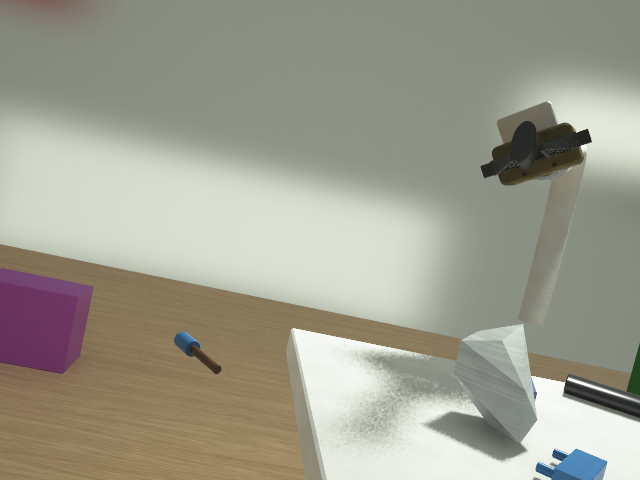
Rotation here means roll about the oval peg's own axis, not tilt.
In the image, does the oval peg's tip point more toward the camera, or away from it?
toward
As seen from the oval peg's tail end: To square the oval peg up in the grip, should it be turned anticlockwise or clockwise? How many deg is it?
30.5° clockwise
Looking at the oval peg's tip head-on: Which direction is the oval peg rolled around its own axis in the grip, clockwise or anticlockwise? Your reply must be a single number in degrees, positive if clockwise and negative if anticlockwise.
30.5
